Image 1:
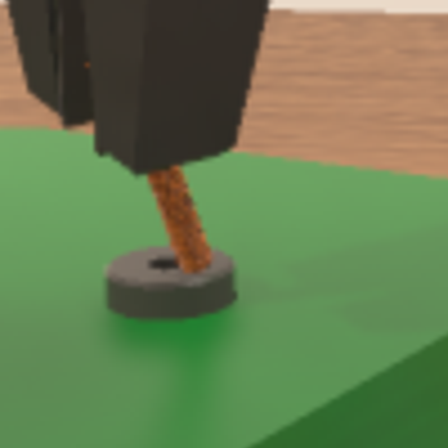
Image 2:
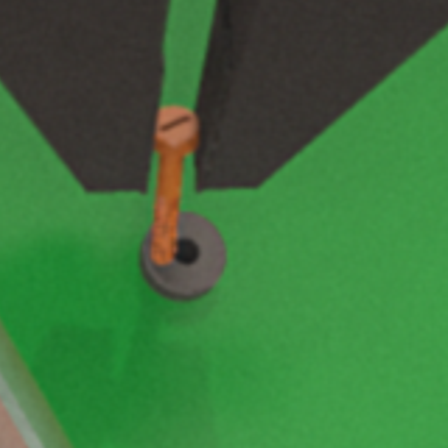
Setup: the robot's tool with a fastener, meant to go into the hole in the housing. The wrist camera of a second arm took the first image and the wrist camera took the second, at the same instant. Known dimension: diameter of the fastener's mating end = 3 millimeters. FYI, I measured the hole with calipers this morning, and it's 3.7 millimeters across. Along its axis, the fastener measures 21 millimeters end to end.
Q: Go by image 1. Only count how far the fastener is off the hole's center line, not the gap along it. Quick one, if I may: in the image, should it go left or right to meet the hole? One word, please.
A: left
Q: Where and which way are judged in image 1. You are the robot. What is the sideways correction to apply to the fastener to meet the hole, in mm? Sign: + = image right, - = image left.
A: -2.3 mm
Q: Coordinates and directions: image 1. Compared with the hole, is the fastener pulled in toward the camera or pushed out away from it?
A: Pulled in
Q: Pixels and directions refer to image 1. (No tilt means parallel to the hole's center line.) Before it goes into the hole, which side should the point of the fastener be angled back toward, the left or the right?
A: It should be angled back toward the left.
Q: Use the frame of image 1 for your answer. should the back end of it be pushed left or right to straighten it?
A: right
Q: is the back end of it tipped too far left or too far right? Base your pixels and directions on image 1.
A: left
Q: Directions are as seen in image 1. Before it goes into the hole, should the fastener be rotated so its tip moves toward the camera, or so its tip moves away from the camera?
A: It should be rotated so its tip moves toward the camera.
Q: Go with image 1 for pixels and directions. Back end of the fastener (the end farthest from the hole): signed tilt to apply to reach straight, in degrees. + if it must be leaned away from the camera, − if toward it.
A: 16°
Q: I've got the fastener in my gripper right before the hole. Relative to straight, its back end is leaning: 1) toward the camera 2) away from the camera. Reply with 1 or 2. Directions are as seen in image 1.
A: 1
